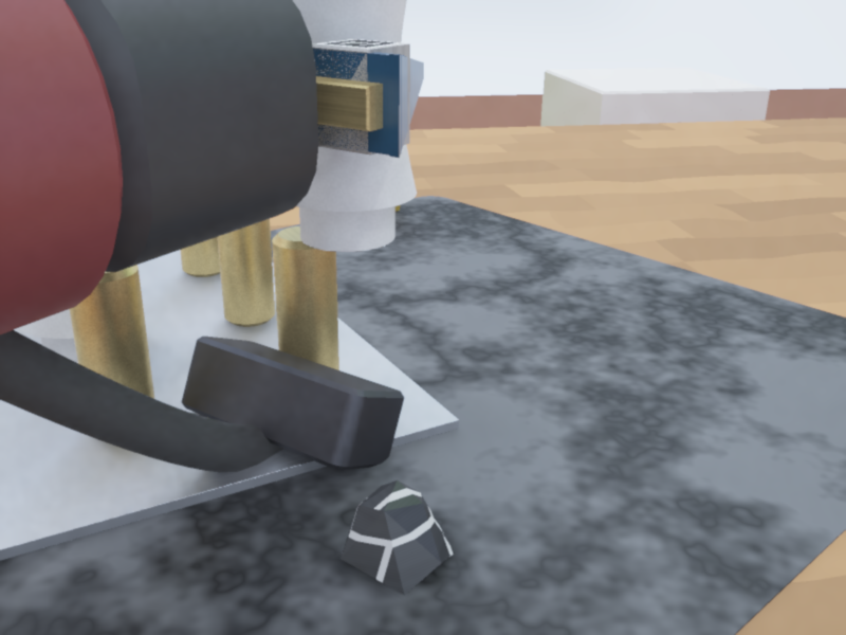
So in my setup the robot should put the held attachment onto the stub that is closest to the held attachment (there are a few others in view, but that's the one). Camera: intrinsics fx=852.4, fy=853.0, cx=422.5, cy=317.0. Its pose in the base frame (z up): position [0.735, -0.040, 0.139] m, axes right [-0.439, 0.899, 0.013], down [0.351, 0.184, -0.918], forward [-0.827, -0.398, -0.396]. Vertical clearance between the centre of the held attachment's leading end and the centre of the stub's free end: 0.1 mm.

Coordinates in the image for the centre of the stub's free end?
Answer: (303, 233)
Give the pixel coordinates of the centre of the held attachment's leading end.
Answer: (347, 237)
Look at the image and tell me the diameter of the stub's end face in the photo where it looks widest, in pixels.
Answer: 51 px
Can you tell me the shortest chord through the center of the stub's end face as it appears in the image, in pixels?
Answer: 15 px
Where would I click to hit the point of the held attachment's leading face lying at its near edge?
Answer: (349, 252)
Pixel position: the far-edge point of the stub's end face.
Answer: (304, 226)
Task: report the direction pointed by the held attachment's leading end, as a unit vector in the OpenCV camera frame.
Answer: [-0.01, 0.92, 0.40]
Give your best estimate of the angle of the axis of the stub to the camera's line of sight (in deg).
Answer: 72°
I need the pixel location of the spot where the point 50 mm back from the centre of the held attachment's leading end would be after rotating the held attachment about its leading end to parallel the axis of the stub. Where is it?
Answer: (344, 71)
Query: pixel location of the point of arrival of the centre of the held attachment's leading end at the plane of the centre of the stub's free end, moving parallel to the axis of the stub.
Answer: (348, 237)
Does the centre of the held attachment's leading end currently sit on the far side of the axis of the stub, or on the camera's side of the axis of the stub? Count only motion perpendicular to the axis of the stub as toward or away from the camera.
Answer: camera's side
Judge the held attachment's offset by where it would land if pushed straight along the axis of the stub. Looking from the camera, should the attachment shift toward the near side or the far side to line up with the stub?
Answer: Far side
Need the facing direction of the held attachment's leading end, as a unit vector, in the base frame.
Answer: [0.00, 0.00, -1.00]
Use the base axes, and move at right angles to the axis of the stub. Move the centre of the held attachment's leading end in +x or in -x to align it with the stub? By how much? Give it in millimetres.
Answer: +x, 3.1 mm
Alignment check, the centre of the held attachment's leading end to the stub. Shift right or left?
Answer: left
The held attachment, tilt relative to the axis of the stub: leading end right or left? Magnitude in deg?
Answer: 0°
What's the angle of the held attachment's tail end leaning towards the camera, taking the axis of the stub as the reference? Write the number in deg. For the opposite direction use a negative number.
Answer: 0
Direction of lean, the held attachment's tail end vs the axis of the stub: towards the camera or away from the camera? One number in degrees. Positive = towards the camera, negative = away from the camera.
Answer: 0
